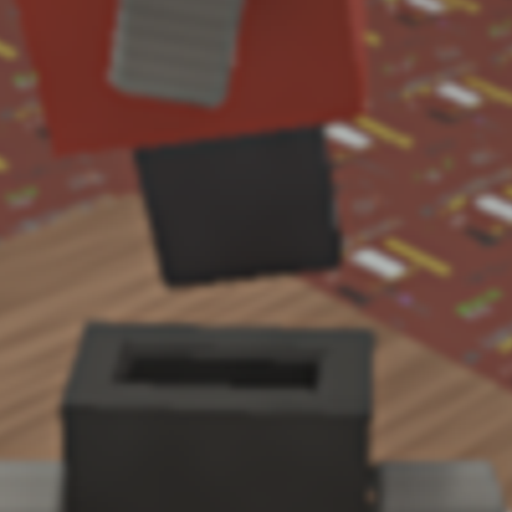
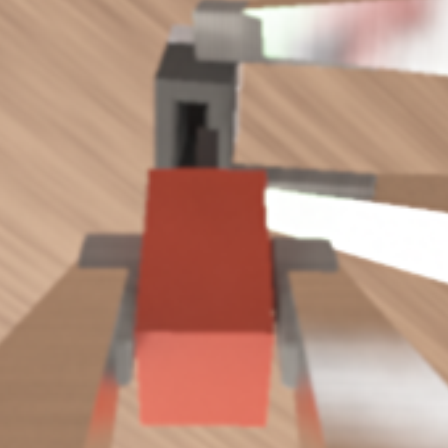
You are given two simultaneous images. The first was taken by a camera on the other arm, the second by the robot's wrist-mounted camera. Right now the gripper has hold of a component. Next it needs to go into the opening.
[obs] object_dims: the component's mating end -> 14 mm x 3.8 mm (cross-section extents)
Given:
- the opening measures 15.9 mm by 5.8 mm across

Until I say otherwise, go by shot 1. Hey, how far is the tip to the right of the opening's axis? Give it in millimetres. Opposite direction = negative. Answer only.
2.5
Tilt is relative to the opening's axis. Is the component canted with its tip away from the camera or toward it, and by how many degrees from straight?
Tip away from the camera, 5°
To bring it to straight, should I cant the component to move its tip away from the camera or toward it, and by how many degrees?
Tip toward the camera, 5°
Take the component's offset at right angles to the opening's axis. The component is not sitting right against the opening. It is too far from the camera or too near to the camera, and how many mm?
Too near to the camera, by 4.6 mm.
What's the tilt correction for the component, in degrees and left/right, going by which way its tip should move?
9° left
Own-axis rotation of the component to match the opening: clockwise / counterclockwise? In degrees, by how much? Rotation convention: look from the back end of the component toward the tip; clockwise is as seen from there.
clockwise, 1 degree
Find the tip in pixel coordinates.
(253, 268)
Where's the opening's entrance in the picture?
(222, 365)
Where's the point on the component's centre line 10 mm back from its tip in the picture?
(231, 153)
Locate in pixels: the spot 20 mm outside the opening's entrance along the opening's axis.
(220, 135)
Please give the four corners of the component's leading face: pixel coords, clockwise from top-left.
(171, 266), (339, 246), (338, 270), (168, 290)
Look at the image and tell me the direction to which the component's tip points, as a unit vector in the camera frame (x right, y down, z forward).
[0.17, 0.78, 0.60]
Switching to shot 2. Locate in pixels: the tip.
(207, 157)
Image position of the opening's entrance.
(191, 140)
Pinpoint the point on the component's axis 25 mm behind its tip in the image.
(206, 253)
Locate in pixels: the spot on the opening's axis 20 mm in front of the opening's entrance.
(177, 195)
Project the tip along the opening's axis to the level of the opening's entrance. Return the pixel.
(214, 129)
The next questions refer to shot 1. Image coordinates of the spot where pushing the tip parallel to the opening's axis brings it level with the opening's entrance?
(254, 392)
